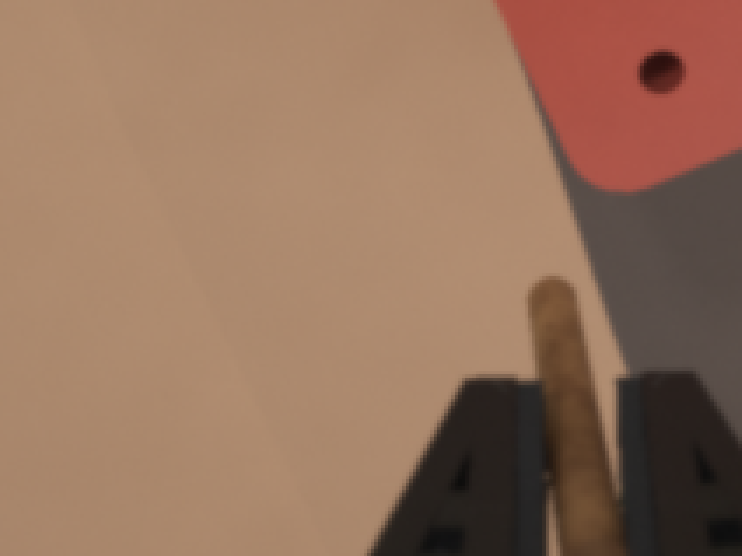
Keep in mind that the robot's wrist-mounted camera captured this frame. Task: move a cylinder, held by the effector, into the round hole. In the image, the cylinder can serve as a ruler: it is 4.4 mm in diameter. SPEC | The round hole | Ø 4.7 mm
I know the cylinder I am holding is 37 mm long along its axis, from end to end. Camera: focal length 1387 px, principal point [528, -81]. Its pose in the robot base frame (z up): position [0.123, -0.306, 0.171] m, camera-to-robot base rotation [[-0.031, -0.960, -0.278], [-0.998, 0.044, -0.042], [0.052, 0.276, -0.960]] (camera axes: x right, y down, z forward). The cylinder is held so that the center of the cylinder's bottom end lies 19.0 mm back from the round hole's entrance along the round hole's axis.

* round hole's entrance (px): [661, 72]
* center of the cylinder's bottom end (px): [552, 299]
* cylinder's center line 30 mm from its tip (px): [585, 501]
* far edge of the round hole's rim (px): [666, 93]
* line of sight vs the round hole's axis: 24°
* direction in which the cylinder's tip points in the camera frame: [-0.06, -0.18, 0.98]
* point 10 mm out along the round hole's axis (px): [677, 114]
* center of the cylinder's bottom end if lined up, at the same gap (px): [693, 157]
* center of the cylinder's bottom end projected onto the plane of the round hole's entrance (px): [539, 198]
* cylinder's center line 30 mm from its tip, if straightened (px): [582, 539]
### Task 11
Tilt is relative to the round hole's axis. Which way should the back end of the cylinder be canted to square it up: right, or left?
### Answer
It should be canted left.
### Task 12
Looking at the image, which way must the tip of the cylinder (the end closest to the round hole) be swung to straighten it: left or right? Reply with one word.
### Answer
right
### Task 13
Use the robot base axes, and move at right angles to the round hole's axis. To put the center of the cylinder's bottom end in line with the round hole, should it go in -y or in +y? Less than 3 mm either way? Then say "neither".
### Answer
-y
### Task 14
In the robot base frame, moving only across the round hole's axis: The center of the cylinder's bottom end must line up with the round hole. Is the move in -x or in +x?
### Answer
+x
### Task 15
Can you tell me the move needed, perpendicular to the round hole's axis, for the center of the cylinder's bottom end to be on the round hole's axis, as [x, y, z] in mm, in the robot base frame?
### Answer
[13.1, -12.6, 0.0]
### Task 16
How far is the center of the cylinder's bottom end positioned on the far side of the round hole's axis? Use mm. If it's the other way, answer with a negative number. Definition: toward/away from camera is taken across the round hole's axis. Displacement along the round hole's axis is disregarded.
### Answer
10
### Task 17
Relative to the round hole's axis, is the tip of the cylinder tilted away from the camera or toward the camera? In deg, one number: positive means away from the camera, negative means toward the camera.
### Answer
5
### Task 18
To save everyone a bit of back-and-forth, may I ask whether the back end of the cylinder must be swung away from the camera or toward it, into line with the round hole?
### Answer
Away
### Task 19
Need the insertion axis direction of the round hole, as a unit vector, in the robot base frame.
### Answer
[0.00, 0.00, -1.00]
